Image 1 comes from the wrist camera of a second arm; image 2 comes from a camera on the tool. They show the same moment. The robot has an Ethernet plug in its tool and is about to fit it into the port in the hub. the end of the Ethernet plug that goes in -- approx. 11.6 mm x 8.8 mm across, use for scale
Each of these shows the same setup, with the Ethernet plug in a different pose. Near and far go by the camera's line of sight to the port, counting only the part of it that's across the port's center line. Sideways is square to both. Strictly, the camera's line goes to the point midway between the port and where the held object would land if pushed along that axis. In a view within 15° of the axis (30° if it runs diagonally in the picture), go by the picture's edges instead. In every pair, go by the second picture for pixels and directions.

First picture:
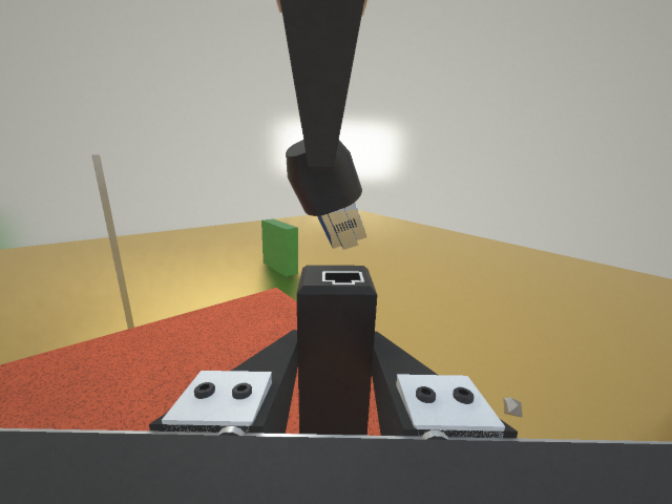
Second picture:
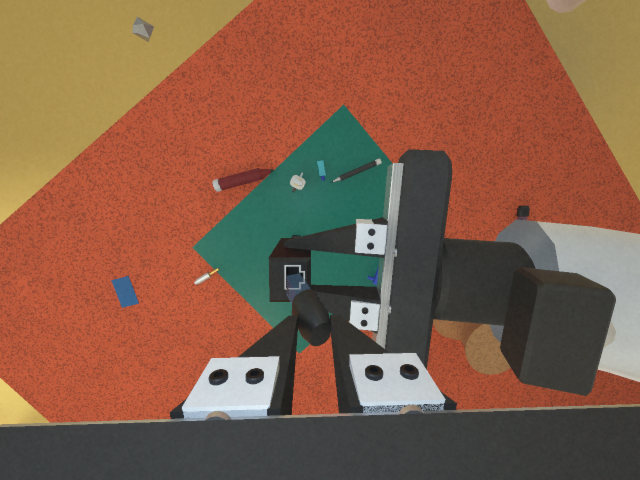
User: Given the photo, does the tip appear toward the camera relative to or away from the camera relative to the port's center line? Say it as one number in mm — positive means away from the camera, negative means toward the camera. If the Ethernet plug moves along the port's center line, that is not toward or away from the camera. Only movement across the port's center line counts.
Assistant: -2
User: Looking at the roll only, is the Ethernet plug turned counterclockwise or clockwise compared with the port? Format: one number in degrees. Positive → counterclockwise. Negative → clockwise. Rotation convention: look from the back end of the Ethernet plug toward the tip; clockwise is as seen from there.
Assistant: 1
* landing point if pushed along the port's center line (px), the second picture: (294, 274)

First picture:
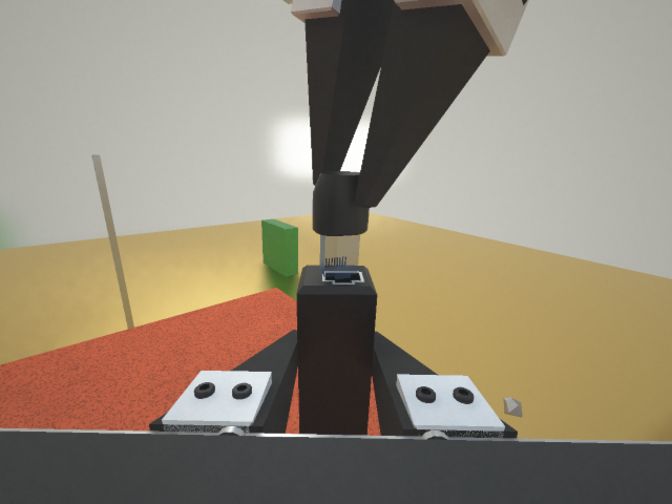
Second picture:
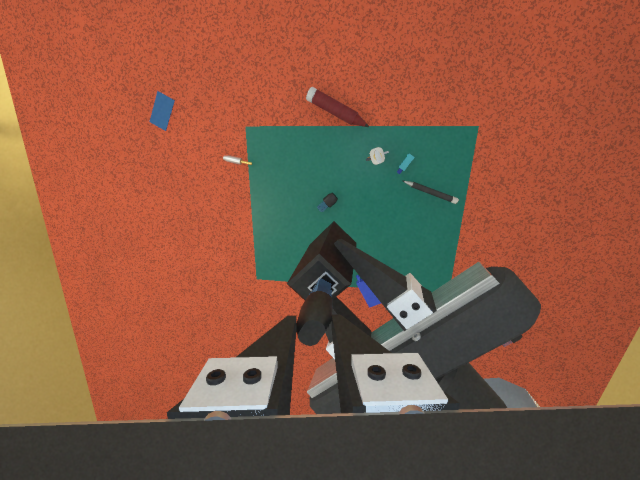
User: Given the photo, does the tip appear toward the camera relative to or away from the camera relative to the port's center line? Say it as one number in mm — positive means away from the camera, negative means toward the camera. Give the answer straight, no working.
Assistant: 1
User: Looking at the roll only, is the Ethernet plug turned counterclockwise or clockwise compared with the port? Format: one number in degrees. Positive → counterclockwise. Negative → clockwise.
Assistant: 15
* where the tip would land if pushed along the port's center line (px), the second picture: (320, 287)

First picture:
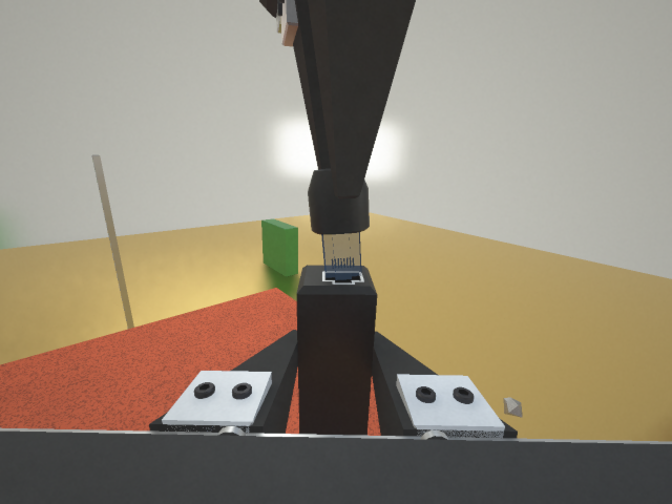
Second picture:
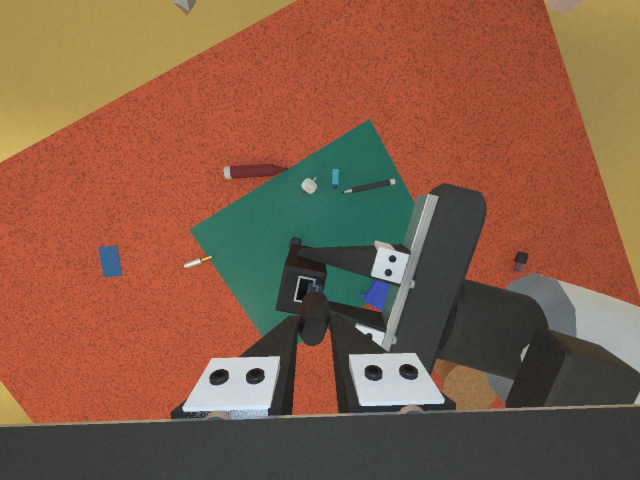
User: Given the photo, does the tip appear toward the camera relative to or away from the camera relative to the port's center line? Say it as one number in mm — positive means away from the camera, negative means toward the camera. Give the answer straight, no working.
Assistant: 1
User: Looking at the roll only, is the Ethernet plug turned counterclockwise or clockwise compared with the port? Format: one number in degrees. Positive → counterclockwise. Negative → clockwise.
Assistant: -2
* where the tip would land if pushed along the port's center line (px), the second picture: (313, 291)

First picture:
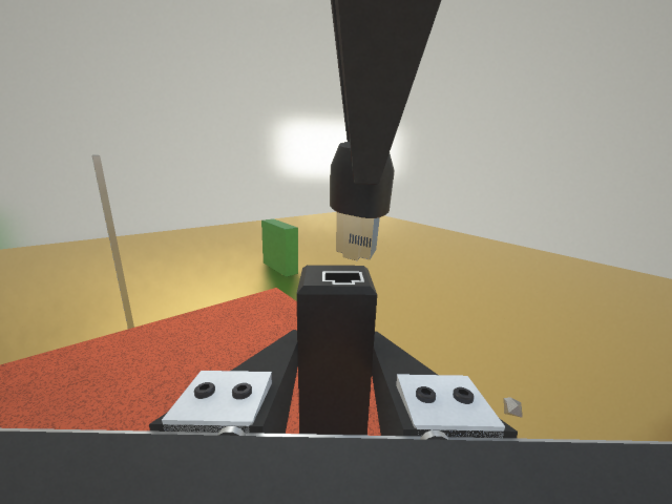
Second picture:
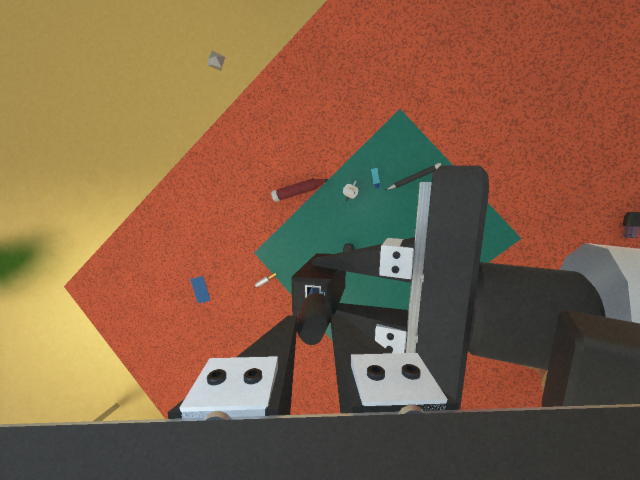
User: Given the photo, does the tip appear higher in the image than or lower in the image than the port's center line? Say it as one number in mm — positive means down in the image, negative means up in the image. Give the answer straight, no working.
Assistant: -4
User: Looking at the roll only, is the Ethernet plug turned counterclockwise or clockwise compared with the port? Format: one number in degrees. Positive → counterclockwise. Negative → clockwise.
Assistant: -25
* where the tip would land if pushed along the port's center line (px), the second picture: (317, 291)

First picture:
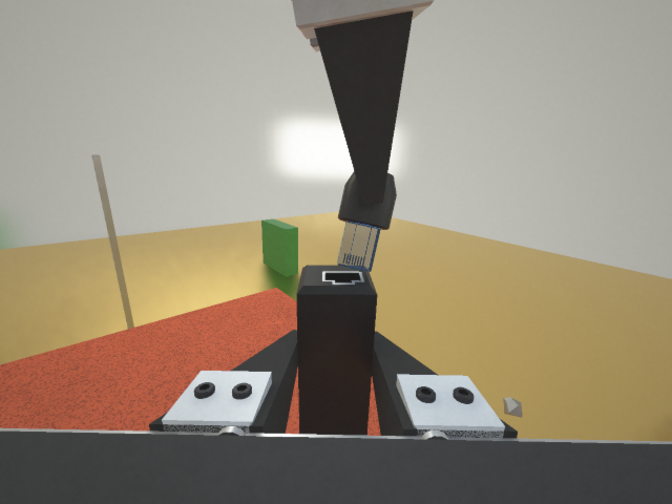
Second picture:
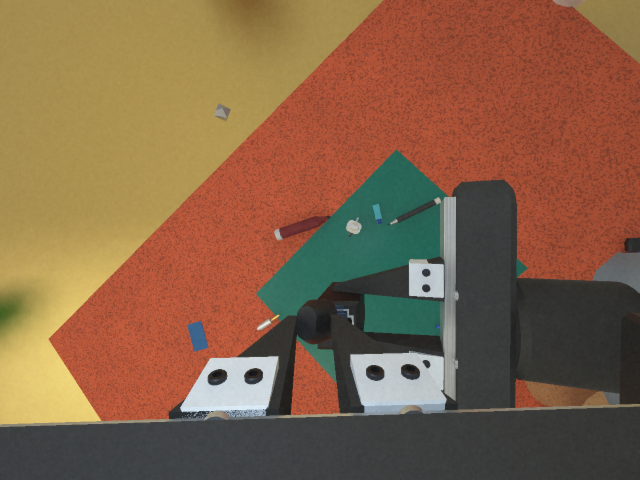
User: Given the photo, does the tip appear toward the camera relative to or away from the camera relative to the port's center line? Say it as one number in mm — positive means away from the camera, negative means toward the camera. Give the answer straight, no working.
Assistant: -3
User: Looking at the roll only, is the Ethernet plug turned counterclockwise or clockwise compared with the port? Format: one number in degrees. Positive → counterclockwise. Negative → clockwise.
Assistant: -2
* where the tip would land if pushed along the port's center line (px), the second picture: (338, 315)

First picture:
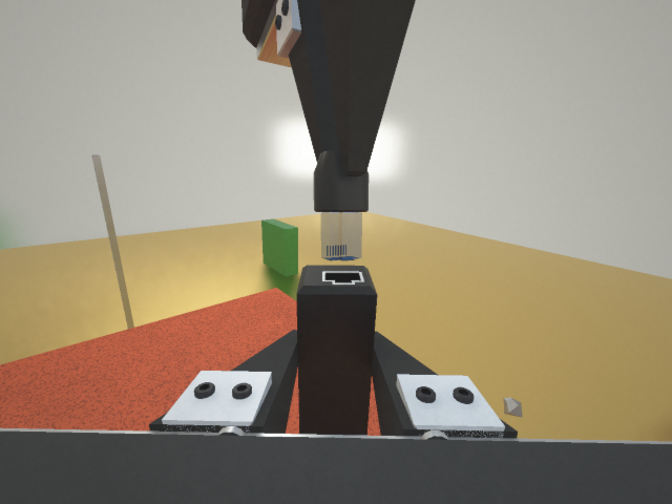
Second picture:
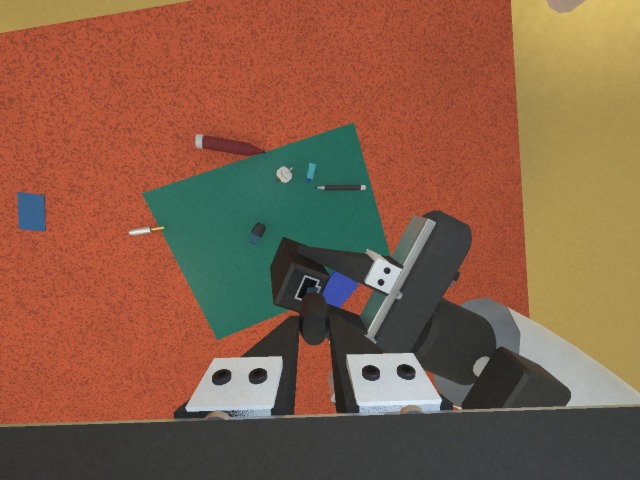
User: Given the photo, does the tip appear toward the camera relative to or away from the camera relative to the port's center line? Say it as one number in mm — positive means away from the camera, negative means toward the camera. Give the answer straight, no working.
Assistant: 2
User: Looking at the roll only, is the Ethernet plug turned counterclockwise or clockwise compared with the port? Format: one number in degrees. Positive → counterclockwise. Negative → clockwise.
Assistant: 24
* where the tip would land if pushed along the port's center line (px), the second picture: (311, 292)
